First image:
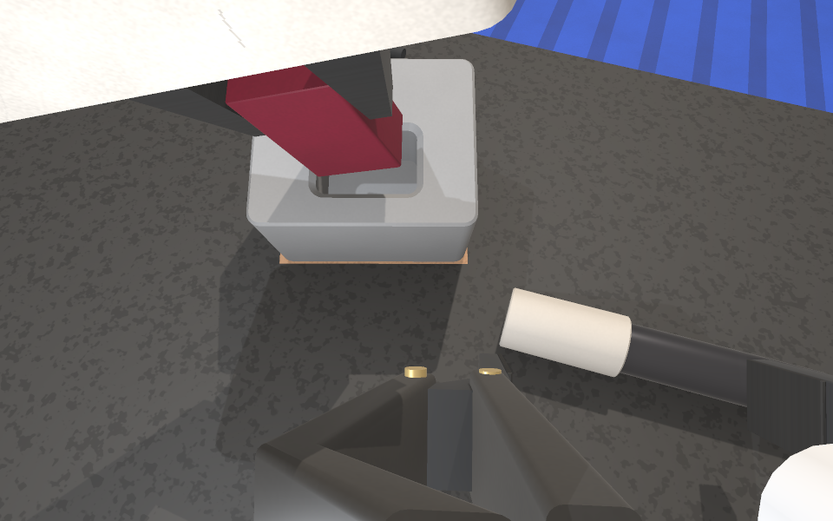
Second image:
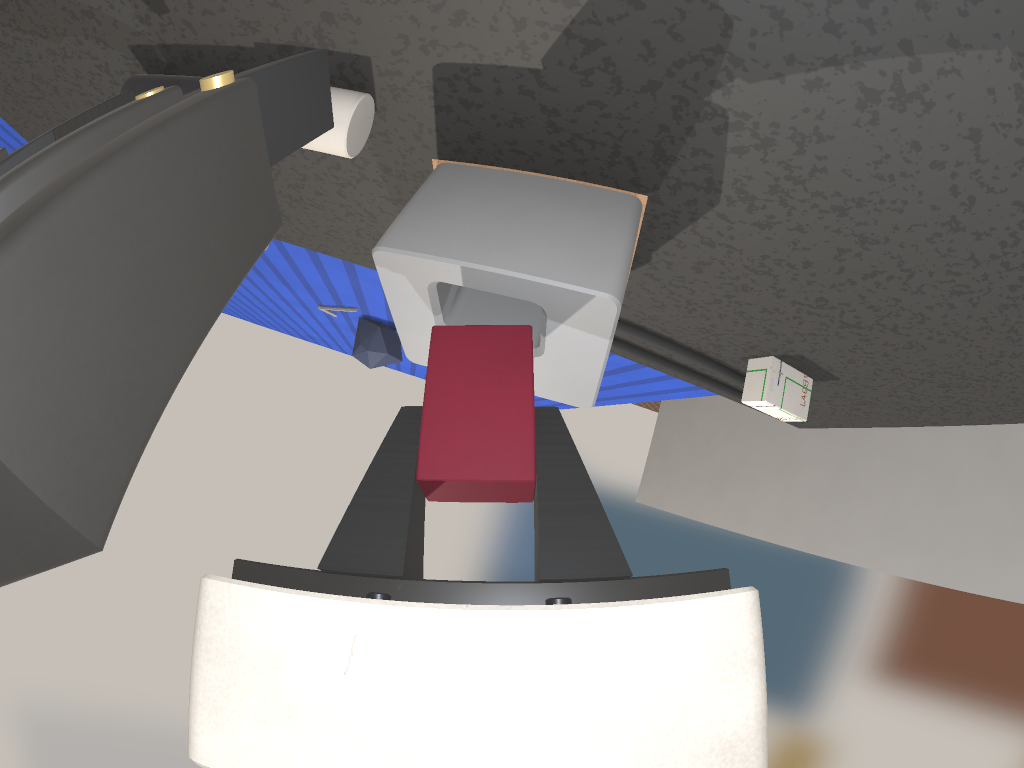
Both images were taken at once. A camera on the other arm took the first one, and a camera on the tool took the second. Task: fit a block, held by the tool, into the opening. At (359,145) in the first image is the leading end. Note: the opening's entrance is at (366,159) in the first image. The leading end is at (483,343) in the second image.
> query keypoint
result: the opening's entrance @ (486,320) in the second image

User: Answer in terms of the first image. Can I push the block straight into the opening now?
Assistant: Not yet. Tilt the block's back end 17° to the right and 5° toward the viewer, pivoting on its leading end. Then slide it straight in.
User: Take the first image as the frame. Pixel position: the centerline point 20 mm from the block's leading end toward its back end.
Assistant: (329,113)
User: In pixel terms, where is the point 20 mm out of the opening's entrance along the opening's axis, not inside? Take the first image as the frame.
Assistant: (359,129)
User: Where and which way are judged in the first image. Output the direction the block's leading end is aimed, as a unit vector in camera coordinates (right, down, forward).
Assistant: [0.31, 0.23, 0.92]
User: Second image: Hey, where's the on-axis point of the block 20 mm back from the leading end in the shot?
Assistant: (480,403)
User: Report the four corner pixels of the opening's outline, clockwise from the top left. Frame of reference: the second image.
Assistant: (432,284), (540,308), (537,355), (442,331)
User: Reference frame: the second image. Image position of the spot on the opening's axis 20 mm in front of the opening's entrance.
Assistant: (462,374)
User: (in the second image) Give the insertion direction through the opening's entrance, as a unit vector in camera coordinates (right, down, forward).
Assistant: [0.31, -0.81, 0.49]
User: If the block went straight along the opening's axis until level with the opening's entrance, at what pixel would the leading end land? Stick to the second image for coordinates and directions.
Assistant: (491,324)
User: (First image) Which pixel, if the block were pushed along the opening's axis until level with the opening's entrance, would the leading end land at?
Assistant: (361,156)
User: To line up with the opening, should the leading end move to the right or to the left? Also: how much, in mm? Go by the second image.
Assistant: 1.8 mm left
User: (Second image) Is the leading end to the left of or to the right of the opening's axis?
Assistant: Right
